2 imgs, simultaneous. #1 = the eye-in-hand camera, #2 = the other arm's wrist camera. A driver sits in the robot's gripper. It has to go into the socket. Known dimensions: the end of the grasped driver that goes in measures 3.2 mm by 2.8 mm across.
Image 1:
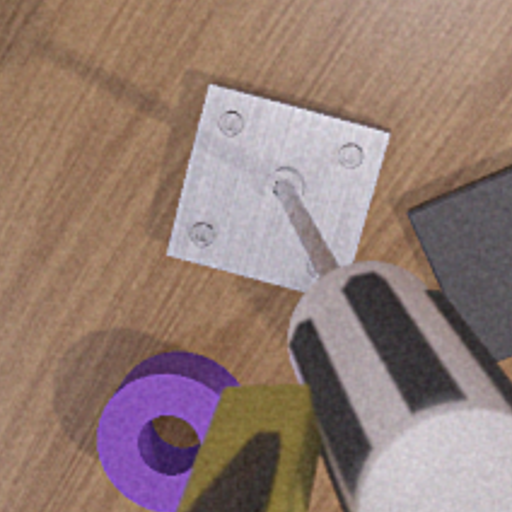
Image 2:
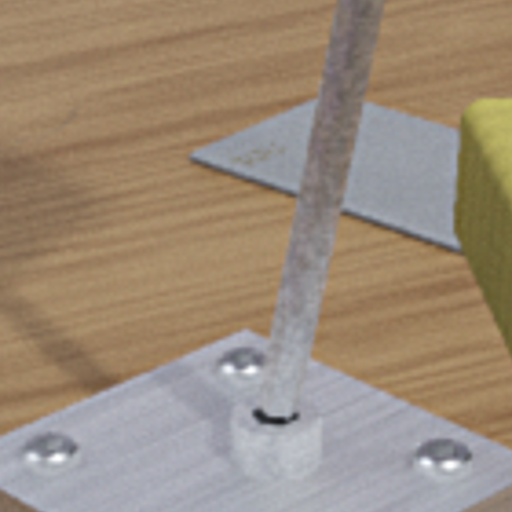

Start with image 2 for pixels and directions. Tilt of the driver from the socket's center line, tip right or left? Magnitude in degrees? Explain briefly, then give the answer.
Tip at [277, 407]
30 mm back along its center line: [347, 69]
If it were straight, that would be at [273, 33]
The difference has a component of 72.7 px right
At about 14.34 px/mm, that's 72.7 / 14.34 = 5.1 mm
Its rear end leans asin(5.1 / 30) = 10° that way, so its tip points left
Final answer: 10 degrees left

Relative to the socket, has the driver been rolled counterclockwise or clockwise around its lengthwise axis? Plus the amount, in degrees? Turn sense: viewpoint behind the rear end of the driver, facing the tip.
Can't tell exactly from this view: somewhere between 5 degrees counterclockwise and 36 degrees counterclockwise. I'd look again from closer, or from another side.

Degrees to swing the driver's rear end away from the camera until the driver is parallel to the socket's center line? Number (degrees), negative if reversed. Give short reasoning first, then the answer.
If it were straight, the driver would be seen about 62° from end-on
It's seen about 53° from end-on
Its rear end leans 62 - 53 = 9° closer to the camera, so its tip points farther from the camera
Final answer: 9
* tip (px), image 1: [283, 188]
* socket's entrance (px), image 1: [283, 189]
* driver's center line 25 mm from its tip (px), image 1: [304, 226]
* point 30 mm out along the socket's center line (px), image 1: [263, 225]
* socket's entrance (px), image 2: [275, 414]
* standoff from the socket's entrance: 0.5 mm
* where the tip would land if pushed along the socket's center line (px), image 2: [277, 413]
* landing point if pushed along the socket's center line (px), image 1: [284, 188]
